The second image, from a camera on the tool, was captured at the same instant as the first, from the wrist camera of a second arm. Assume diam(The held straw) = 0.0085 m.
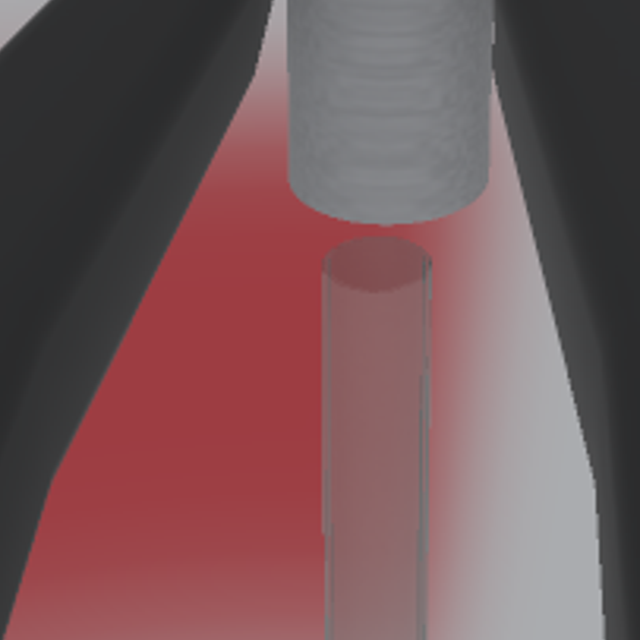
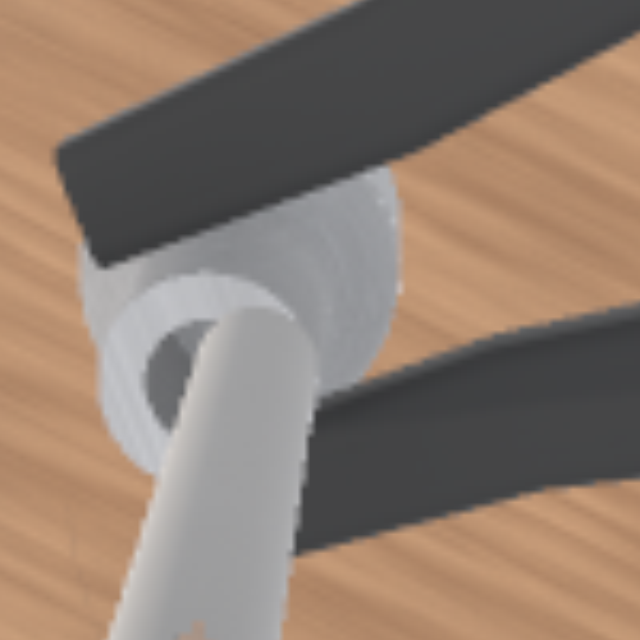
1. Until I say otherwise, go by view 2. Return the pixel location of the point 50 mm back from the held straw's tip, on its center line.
[222, 523]
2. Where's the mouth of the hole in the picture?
[208, 383]
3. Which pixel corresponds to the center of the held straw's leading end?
[257, 366]
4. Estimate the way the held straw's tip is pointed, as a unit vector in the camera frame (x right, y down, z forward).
[-0.01, -0.29, 0.96]
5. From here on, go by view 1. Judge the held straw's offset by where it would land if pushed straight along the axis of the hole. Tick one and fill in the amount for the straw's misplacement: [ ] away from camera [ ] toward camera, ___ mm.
Toward camera, 4 mm
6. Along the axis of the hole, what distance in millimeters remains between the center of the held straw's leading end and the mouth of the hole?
5 mm
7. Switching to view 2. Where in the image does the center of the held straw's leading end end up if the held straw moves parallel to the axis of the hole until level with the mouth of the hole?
[260, 353]
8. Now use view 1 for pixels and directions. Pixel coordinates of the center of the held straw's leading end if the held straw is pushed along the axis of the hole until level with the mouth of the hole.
[377, 201]
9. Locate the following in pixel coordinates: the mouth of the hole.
[389, 174]
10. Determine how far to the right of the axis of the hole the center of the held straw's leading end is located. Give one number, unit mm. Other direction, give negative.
-1
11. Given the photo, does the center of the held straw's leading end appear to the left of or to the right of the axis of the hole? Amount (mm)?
Left, 1 mm
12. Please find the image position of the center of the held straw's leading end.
[377, 263]
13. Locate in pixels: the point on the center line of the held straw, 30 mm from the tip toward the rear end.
[375, 588]
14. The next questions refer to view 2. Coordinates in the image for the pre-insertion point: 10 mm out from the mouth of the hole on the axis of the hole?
[200, 409]
